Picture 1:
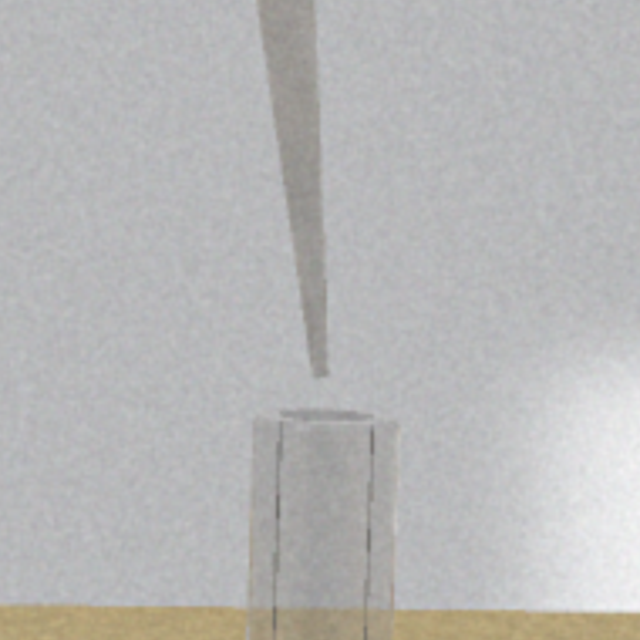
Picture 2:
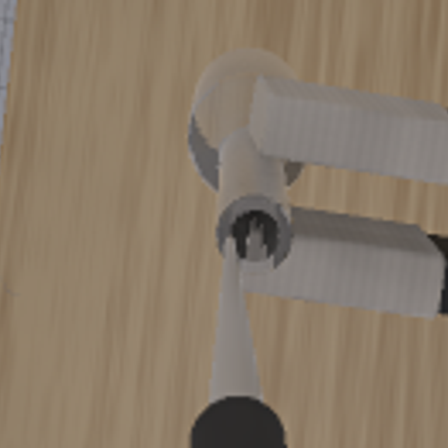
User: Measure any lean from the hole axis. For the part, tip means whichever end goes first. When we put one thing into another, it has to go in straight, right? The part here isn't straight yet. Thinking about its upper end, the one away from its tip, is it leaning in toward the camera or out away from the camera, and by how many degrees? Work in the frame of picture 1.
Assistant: In toward the camera, 3 degrees.
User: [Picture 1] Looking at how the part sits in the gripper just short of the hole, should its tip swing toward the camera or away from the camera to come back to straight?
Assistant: Its tip should swing 3° toward the camera.
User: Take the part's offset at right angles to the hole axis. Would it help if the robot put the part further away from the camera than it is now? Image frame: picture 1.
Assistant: No
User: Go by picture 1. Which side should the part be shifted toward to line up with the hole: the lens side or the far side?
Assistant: the lens side
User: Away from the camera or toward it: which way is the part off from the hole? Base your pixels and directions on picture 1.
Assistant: away
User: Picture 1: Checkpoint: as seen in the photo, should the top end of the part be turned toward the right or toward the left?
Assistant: right
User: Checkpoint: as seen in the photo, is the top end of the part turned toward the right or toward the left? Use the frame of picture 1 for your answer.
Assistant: left
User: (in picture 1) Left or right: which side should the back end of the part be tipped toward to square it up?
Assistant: Right
